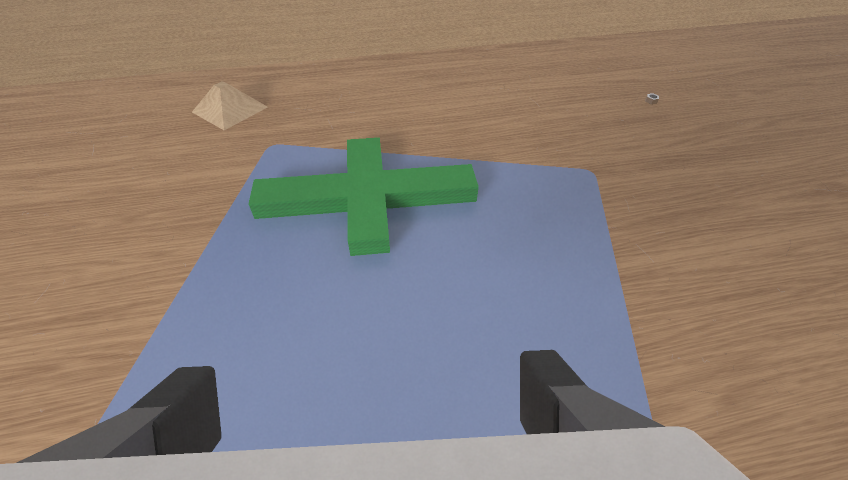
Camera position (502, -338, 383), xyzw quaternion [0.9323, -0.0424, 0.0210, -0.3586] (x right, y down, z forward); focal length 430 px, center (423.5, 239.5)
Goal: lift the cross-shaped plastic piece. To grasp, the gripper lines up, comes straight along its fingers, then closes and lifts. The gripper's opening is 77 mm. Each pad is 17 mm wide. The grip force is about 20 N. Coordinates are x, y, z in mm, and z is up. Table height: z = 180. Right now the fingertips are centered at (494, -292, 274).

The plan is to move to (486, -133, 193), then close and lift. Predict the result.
It's held firmly, and lifts cleanly.

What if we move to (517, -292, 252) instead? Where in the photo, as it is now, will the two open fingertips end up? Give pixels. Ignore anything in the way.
(325, 425) and (581, 411)

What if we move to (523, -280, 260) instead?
(343, 372) and (592, 360)

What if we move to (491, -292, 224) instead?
(262, 461) and (487, 448)
